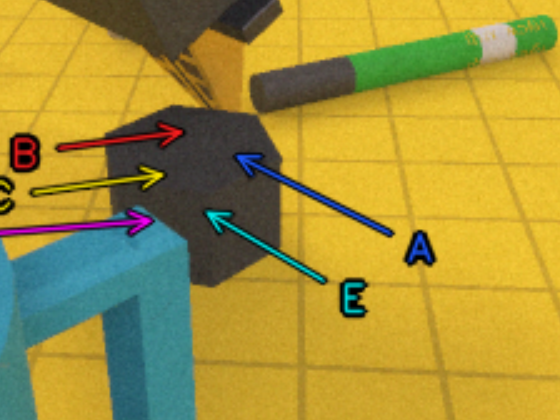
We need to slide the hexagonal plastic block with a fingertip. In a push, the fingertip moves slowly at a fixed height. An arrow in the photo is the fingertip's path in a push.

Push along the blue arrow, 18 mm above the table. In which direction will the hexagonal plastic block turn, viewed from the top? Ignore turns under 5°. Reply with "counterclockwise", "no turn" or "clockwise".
counterclockwise
